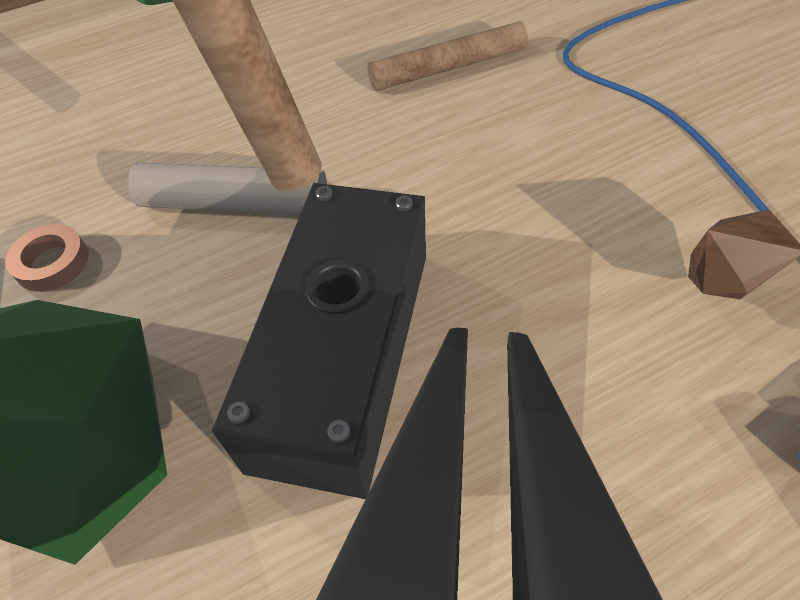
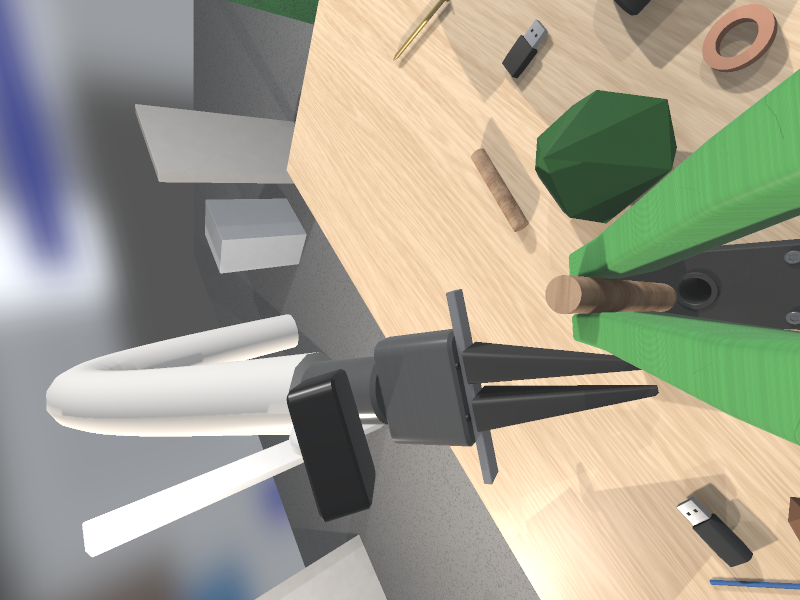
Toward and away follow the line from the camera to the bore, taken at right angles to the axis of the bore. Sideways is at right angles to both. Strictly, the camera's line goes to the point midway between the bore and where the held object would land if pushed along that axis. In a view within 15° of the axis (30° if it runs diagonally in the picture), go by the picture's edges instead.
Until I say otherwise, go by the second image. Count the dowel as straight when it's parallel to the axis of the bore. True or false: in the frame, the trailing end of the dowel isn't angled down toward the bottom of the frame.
True
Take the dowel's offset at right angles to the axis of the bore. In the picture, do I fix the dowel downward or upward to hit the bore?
Fix it downward in the picture.
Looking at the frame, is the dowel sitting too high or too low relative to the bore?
Too high
